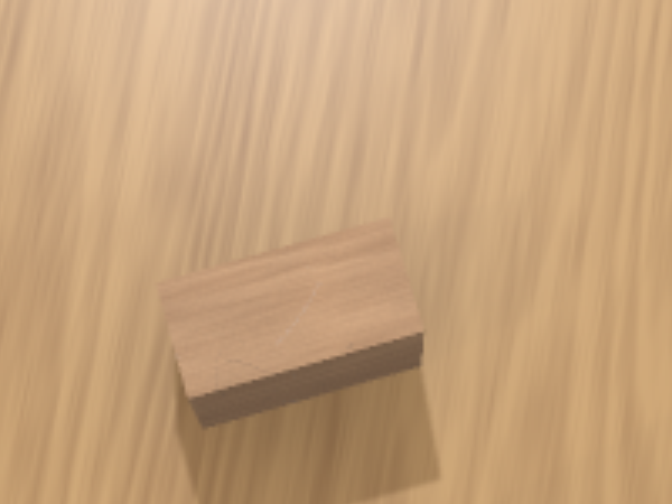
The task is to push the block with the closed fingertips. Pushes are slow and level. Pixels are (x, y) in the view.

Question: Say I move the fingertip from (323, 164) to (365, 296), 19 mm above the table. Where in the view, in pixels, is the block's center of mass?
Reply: (293, 326)

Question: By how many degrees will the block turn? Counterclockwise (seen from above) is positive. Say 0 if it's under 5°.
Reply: -33
